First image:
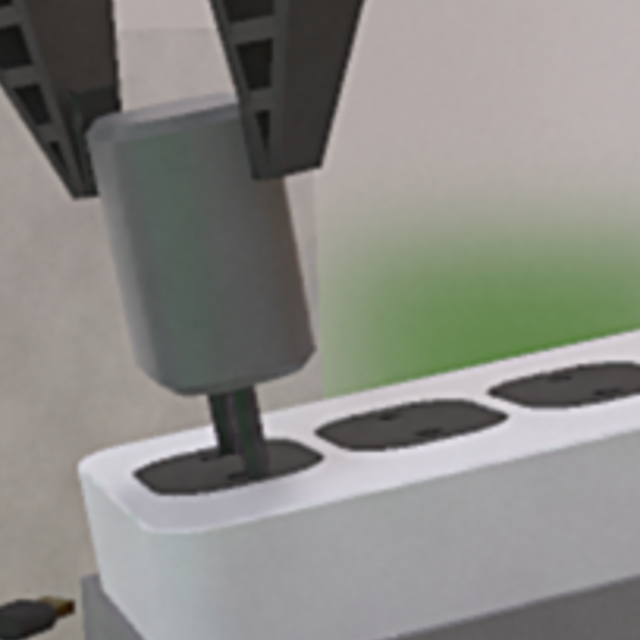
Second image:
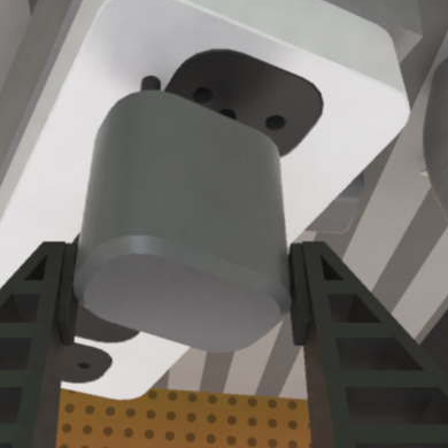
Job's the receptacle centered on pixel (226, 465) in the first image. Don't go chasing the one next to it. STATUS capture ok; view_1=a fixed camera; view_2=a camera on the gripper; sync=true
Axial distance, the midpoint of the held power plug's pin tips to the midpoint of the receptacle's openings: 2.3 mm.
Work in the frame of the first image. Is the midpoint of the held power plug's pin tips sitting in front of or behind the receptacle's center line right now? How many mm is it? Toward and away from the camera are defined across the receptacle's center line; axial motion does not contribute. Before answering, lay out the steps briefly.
The first image: tip at [244, 464], receptacle at [226, 465]
The second image: tip at [189, 98], receptacle at [239, 110]
Let g be the gap along the axis, d the offset away from the first image's camera, and s the offset to the right in the first image
s ≈ 3.0 mm
In the first image it looks -0.4 mm out along the axis: 0.98 g + 0.21 d = -0.4
In the second image it looks -11.0 mm across the axis (right is positive): 0.71 d - 0.7 s = -11.0
Solving: g = 2.3 mm, d = -12.5 mm
Answer: in front, 12.5 mm

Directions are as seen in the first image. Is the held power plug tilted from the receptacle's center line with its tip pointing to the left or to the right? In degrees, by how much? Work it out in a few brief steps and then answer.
Tip at [244, 464]
50 mm back along its center line: [182, 153]
If it were straight, that would be at [189, 151]
The difference has a component of 6.6 px to the left
At about 6.52 px/mm, that's 6.6 / 6.52 = 1.0 mm
Its tail end leans asin(1.0 / 50) = 1° that way, so its tip points to the right
Answer: right, 1°

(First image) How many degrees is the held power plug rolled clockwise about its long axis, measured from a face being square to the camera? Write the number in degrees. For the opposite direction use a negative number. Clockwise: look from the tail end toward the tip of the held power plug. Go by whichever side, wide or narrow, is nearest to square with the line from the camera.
-11

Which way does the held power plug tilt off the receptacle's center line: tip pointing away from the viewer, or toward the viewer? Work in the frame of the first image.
away

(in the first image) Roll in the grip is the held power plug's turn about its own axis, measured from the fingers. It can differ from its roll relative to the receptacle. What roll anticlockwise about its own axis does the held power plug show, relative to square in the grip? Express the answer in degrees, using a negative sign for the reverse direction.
-28

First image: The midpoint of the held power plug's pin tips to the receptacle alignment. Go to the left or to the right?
left

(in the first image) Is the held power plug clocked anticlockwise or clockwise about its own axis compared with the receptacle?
clockwise

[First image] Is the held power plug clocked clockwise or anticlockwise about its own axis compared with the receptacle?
clockwise
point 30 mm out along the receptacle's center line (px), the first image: [194, 288]
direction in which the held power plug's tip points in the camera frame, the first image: [0.19, 0.94, 0.30]
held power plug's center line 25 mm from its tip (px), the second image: [186, 177]
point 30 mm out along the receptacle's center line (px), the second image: [246, 209]
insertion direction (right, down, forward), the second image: [0.00, -0.79, 0.61]
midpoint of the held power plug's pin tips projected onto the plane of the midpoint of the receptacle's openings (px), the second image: [189, 91]
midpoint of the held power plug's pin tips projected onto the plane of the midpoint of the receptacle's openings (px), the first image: [247, 478]
